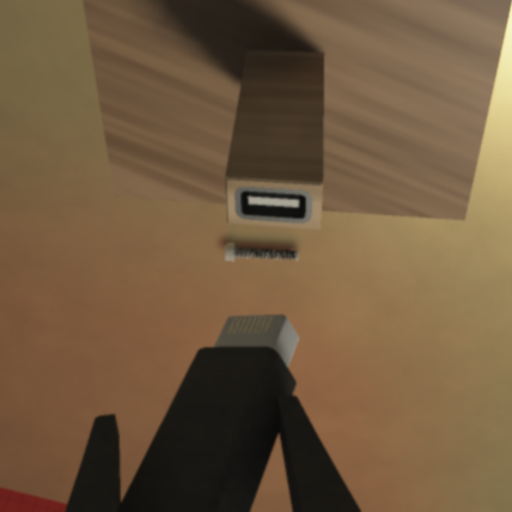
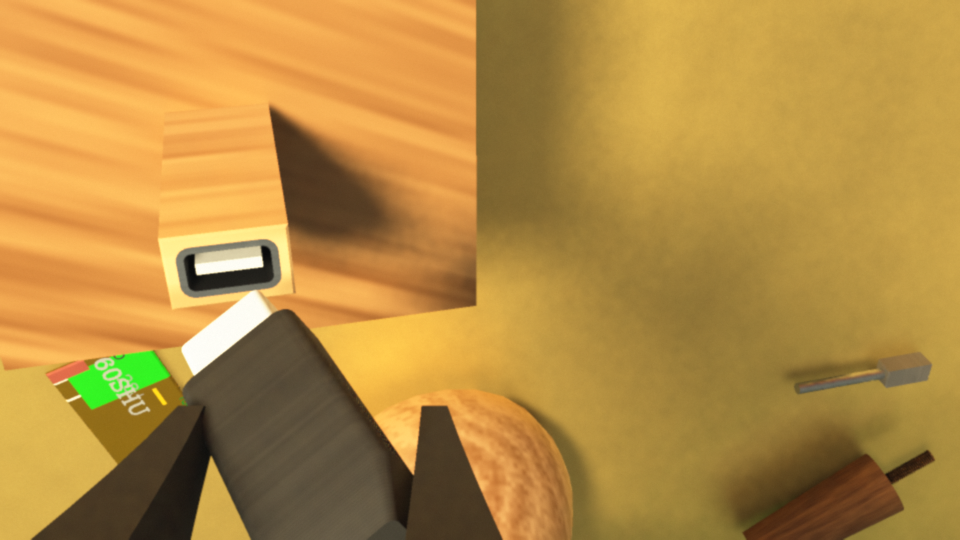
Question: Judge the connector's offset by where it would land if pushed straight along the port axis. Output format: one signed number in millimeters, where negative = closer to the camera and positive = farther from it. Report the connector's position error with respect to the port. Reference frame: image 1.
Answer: 5.3
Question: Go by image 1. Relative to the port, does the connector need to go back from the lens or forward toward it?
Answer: Forward toward the lens, 5.3 mm.
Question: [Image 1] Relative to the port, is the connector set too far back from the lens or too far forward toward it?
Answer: Too far back from the lens, 5.3 mm.
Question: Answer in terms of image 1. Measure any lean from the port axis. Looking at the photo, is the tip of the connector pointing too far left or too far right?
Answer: It's pointing too far right.
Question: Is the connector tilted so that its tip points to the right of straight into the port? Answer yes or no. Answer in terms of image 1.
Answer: yes
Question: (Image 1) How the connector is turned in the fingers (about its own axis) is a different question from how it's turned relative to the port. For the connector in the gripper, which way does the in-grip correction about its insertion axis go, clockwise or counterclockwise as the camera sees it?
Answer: clockwise
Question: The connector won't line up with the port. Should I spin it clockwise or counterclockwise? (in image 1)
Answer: Spin it 28° clockwise.
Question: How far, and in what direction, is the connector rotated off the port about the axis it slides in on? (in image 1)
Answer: 28 degrees counterclockwise
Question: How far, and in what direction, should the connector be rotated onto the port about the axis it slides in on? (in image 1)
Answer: 28 degrees clockwise
